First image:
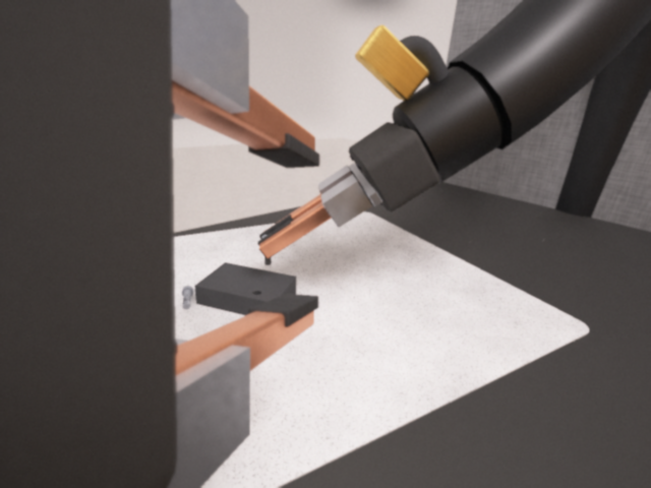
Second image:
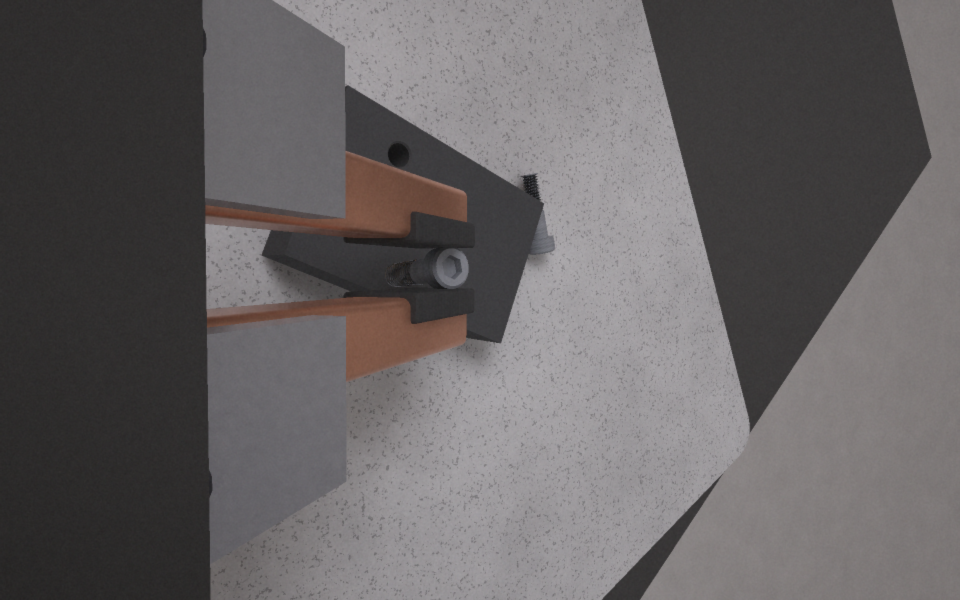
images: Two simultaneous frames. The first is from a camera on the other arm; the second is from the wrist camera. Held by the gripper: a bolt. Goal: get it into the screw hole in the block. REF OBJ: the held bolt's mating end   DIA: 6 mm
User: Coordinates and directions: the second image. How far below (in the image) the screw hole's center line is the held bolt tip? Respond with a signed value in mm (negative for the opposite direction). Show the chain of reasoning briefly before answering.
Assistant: Tip at (395, 275), screw hole at (399, 155)
Gap along the axis ≈ 9.1 mm
Pushed straight in, it lands at (378, 274)
Its miss has a component of 116.0 px down in the image
Scale that way ≈ 3.9 px/mm
Offset = 116.0 / 3.9 = 29.7 mm
So: 29.7

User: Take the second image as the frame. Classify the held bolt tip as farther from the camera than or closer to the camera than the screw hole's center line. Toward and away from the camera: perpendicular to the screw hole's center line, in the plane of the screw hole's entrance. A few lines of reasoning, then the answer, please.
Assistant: The second image: tip at (395, 275), screw hole at (399, 155)
The first image: tip at (267, 263), screw hole at (257, 292)
Let g be the gap along the axis, d the offset away from the second image's camera, and s the offset downward in the second image
s ≈ 29.7 mm
In the second image it looks -9.4 mm out along the axis: 0.5 g + 0.85 d - 0.15 s = -9.4
In the first image it looks 23.5 mm out along the axis: 0.85 g - 0.03 d + 0.52 s = 23.5
Solving: g = 9.1 mm, d = -11.2 mm
So: Closer

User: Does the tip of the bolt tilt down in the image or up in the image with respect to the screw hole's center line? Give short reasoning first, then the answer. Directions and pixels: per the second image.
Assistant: Tip at (395, 275)
20 mm back along its center line: (437, 269)
If it were straight, that would be at (438, 276)
The difference has a component of 7.1 px up in the image
At about 4.5 px/mm, that's 7.1 / 4.5 = 1.6 mm
Its back end leans asin(1.6 / 20) = 5° that way, so its tip points down in the image
So: Down

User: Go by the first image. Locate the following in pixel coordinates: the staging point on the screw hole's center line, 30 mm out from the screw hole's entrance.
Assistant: (256, 257)

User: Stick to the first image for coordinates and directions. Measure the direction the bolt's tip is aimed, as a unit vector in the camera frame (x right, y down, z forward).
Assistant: [-0.06, 0.87, 0.48]

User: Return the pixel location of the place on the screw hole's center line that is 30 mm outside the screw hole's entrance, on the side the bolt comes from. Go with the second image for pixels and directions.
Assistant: (464, 136)

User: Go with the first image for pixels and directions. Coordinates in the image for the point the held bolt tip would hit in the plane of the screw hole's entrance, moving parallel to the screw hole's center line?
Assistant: (268, 273)

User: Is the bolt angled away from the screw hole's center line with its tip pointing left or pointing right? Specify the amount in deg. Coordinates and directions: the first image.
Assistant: 0°
